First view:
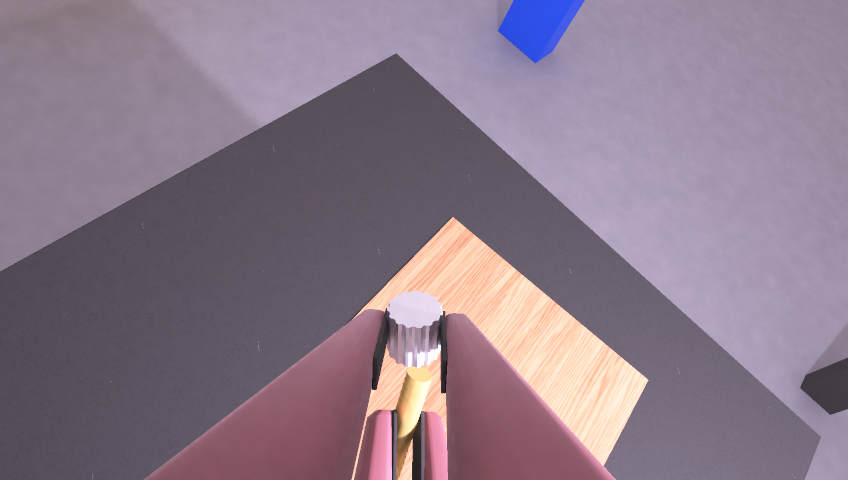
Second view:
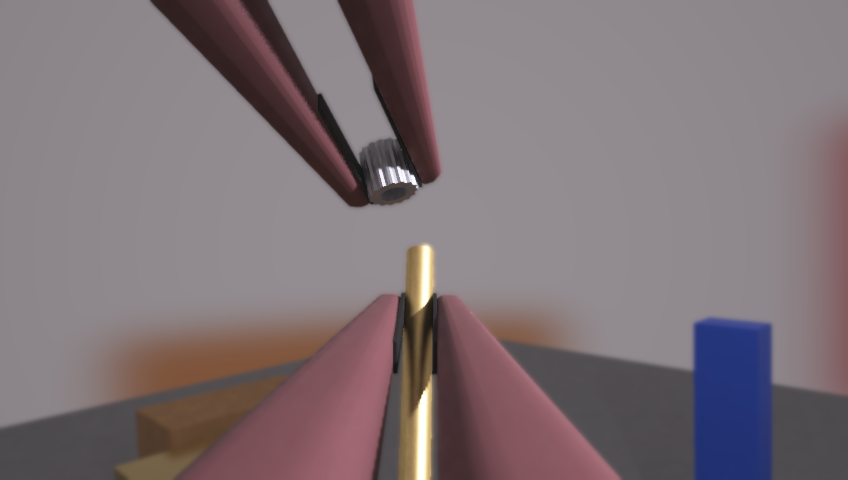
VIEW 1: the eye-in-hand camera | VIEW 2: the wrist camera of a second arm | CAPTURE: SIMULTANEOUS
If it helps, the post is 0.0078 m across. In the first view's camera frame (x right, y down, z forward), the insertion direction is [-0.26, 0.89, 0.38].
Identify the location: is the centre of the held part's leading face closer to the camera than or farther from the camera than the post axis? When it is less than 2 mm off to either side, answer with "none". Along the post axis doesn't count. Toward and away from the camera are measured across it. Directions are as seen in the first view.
closer
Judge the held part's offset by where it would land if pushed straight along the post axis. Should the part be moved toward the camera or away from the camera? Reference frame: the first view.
away from the camera
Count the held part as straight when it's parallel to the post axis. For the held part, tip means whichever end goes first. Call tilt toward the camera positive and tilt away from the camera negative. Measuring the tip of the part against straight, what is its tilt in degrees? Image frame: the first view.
-15.2°
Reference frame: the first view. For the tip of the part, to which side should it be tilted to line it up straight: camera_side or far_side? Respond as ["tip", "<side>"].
["tip", "camera_side"]
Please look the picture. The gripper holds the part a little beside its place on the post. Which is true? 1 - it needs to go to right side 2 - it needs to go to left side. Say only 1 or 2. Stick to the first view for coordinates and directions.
1
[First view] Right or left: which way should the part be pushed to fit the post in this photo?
It should be pushed to the right.
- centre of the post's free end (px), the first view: [419, 373]
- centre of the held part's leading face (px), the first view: [413, 348]
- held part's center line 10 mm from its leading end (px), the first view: [414, 321]
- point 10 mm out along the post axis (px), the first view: [428, 346]
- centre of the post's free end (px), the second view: [420, 252]
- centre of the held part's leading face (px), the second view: [393, 194]
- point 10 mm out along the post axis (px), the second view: [420, 222]
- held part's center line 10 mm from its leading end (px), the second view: [385, 164]
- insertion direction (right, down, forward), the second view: [-0.02, 0.86, -0.50]
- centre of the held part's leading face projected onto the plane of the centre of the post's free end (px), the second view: [391, 237]
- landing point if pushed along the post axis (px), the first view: [400, 390]
